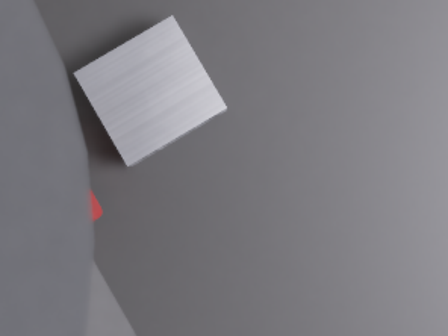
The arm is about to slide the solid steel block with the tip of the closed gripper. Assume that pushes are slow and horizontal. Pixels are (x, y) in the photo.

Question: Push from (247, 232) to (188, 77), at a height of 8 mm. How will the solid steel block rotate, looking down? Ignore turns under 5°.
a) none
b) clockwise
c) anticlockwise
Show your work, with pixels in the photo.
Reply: In the photo, it goes mostly up.
The center of mass is at (151, 92).
The push's line passes right of the center of mass.
Pushing up, right of the center of mass, turns it counterclockwise.
Answer: c
